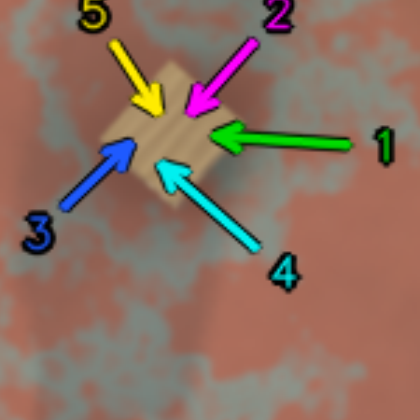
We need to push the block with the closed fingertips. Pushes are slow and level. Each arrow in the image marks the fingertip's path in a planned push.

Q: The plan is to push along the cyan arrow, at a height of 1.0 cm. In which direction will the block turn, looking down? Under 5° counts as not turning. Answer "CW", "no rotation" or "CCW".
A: CW
